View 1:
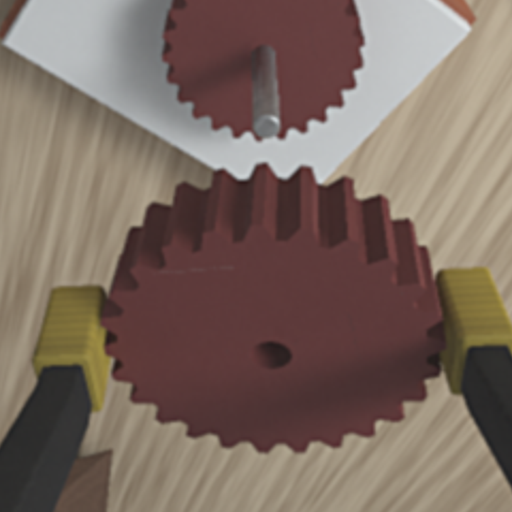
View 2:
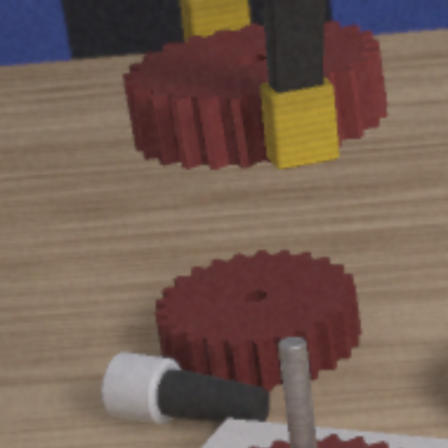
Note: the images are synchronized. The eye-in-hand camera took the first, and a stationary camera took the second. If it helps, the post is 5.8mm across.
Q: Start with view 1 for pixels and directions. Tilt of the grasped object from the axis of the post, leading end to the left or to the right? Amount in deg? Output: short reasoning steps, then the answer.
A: Leading end at (274, 288)
10 mm back along its center line: (272, 336)
If it were straight, that would be at (276, 334)
The difference has a component of 4.1 px to the left
At about 6.55 px/mm, that's 4.1 / 6.55 = 0.6 mm
Its rear end leans asin(0.6 / 10) = 3° that way, so its leading end points to the right
Answer: right, 3°
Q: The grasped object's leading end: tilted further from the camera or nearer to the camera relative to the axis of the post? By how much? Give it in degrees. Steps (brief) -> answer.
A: If it were straight, the grasped object would be seen about 44° from end-on
It's seen about 46° from end-on
Its rear end leans 46 - 44 = 2° further from the camera, so its leading end points nearer to the camera
Answer: nearer, 2°
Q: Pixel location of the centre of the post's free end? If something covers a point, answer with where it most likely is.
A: (266, 128)
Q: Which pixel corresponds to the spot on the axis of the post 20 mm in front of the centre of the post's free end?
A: (268, 182)
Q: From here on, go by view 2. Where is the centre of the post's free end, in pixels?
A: (292, 342)
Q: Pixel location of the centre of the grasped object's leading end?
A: (261, 126)
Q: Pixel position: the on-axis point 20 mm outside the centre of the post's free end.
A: (282, 252)
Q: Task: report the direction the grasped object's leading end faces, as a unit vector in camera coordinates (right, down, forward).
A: [0.12, 0.87, 0.48]
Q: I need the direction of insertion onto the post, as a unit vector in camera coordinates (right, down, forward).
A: [0.07, 0.85, 0.52]
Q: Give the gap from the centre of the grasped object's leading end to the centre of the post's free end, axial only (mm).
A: 47.6 mm
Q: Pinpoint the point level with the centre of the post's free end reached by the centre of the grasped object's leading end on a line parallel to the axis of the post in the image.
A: (285, 343)
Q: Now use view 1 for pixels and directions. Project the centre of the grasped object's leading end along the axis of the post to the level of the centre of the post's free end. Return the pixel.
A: (267, 133)
